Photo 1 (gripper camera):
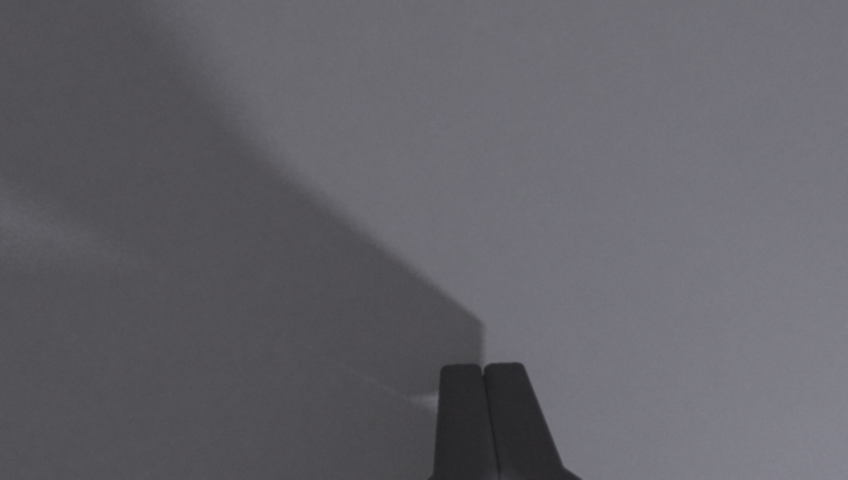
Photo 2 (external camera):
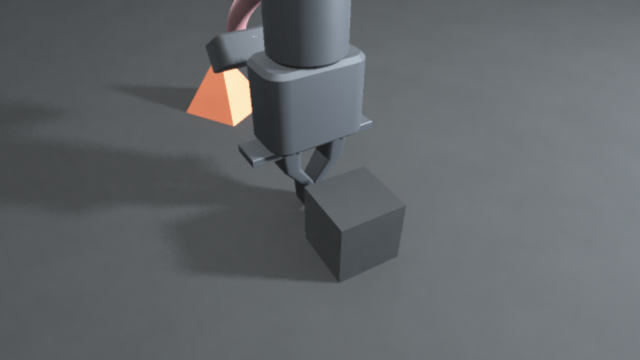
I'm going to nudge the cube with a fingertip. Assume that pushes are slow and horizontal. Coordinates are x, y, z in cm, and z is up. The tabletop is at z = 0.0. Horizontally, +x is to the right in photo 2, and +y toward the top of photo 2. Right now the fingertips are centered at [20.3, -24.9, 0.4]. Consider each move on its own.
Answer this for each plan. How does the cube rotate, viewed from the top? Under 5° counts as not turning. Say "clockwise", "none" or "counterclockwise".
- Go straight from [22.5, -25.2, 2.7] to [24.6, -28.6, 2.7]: clockwise
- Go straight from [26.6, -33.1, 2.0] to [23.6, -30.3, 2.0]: none
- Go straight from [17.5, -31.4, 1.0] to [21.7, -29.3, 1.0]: clockwise
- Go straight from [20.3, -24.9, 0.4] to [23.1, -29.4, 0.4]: none
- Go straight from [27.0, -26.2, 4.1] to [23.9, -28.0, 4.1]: counterclockwise
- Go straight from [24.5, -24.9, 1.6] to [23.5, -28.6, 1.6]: none
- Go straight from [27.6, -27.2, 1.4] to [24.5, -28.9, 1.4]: none
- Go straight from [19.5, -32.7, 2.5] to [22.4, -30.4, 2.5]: none
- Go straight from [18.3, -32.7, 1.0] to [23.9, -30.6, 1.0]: counterclockwise
